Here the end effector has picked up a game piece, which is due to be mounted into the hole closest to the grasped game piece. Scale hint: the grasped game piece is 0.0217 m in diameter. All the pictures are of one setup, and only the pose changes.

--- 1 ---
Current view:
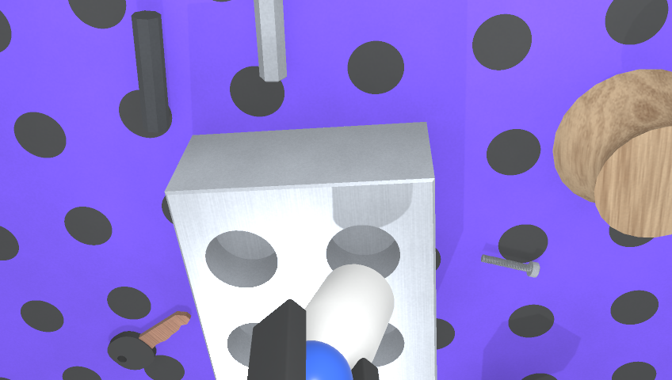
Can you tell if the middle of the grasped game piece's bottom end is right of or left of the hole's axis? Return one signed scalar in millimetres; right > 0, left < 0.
-1
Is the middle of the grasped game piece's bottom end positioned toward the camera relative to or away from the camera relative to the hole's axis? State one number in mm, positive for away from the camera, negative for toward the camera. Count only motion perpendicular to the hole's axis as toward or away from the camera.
3
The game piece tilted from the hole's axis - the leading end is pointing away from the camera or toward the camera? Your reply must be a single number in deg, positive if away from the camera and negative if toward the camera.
15

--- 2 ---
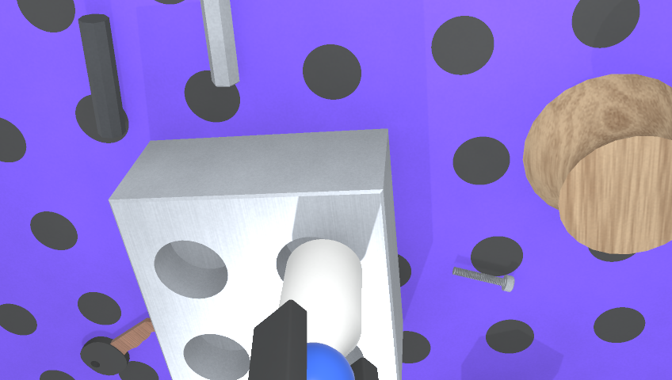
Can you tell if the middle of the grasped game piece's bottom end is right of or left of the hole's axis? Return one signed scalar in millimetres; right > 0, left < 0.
3
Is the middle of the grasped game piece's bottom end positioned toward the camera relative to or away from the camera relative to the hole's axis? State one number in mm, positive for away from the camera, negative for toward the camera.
-4
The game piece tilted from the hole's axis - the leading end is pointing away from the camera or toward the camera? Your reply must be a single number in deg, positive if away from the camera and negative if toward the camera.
5

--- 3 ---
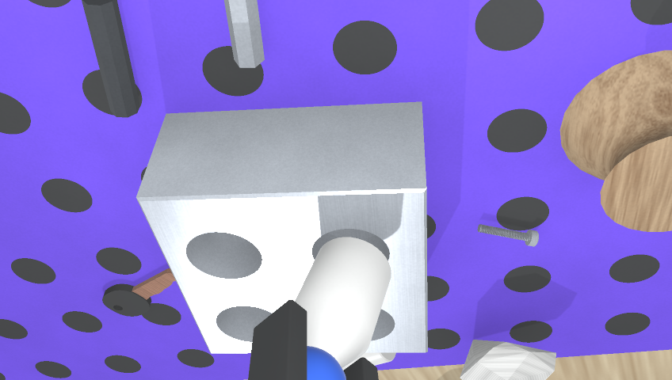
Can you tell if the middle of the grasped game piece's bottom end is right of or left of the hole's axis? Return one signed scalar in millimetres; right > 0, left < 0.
1
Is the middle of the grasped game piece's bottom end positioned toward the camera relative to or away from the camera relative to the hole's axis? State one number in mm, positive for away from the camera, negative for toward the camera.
-3
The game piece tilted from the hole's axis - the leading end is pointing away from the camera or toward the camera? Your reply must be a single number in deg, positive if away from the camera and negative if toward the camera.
13
